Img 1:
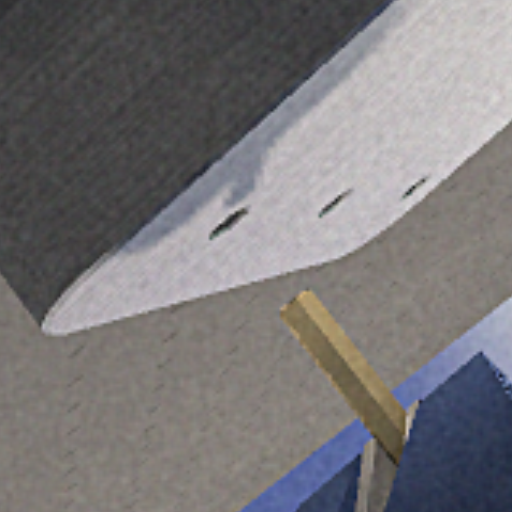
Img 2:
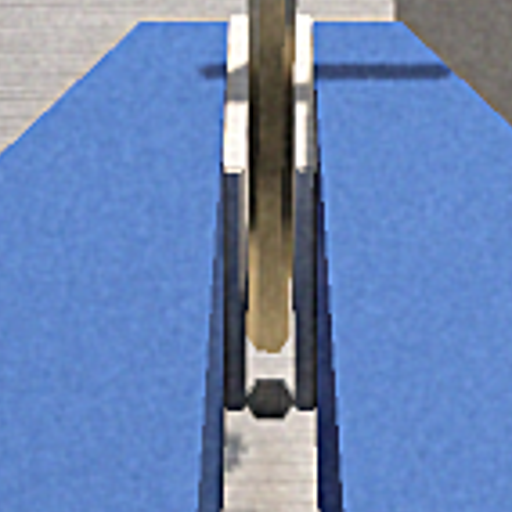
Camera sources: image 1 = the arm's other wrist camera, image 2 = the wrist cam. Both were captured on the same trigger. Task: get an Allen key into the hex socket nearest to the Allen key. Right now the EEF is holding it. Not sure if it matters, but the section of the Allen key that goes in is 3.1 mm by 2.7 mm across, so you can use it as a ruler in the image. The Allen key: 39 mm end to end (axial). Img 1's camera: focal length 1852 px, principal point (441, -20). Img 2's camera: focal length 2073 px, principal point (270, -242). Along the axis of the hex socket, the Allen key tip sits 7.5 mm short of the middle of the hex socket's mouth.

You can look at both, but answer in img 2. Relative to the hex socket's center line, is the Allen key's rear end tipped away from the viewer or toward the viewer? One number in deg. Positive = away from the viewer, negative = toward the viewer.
0.5

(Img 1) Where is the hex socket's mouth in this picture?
(230, 222)

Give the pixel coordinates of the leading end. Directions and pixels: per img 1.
(293, 301)

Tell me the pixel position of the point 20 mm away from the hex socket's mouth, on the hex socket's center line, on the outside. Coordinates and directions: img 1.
(399, 438)

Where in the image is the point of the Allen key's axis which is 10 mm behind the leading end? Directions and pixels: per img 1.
(378, 410)

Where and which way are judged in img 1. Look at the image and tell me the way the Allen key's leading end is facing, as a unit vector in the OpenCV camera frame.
[-0.63, -0.75, 0.21]

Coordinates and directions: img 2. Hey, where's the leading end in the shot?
(268, 338)

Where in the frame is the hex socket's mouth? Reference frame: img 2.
(269, 399)

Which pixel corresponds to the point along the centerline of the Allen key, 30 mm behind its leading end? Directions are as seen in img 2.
(271, 53)

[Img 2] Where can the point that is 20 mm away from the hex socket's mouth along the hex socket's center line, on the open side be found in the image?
(269, 230)

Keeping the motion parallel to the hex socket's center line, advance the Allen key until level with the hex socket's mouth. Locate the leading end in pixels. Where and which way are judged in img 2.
(268, 398)

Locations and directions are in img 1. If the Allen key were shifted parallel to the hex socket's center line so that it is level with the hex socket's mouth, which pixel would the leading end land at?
(231, 221)
